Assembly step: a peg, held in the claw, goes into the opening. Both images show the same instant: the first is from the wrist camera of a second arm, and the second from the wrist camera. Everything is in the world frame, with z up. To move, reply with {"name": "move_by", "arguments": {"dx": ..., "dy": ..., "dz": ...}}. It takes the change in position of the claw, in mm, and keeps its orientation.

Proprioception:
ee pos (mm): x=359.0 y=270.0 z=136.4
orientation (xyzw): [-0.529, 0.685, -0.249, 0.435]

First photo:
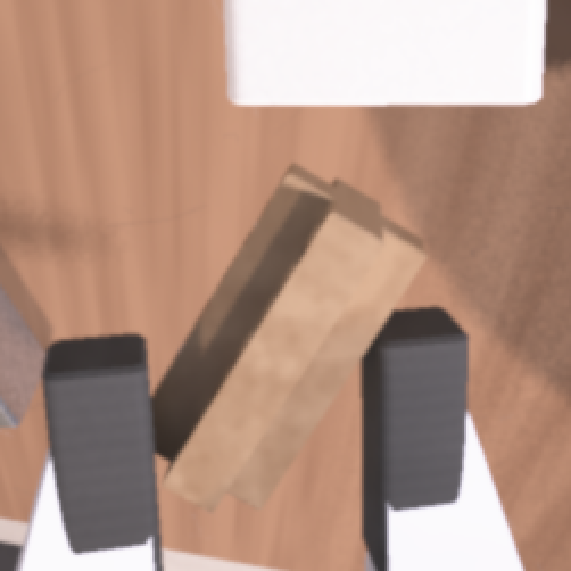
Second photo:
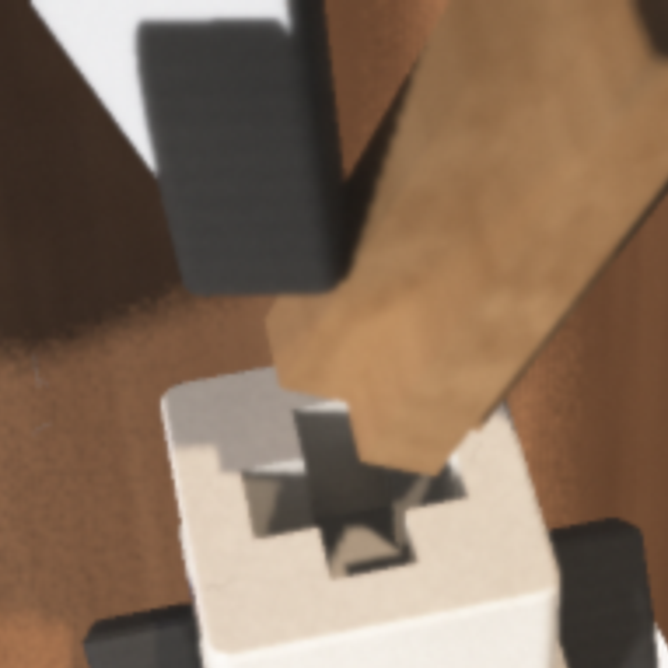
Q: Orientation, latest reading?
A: [-0.529, 0.685, -0.249, 0.435]
